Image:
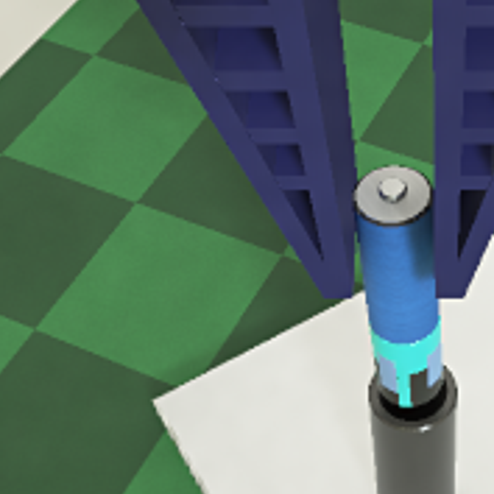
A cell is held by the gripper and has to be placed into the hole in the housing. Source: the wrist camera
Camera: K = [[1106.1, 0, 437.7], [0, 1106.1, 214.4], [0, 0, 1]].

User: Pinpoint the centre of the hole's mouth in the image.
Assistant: [412, 390]
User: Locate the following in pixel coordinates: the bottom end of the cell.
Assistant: [410, 378]
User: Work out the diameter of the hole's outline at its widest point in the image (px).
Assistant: 70 px
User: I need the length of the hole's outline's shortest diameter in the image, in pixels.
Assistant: 60 px
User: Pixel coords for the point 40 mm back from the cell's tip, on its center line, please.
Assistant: [394, 214]
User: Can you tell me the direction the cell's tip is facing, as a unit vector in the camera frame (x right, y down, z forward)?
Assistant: [0.03, 0.65, 0.76]
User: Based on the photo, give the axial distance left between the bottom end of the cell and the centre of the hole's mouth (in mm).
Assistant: 5 mm
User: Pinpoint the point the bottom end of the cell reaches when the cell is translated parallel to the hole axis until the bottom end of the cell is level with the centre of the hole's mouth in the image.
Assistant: [410, 394]
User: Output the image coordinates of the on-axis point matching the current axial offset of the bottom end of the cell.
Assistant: [412, 374]
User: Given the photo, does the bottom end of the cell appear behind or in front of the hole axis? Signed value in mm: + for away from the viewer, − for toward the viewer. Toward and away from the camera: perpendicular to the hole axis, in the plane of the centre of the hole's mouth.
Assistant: -1
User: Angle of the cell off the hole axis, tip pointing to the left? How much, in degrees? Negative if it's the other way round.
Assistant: -1.7
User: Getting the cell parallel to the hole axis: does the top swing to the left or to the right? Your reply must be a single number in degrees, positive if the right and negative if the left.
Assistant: +1.7
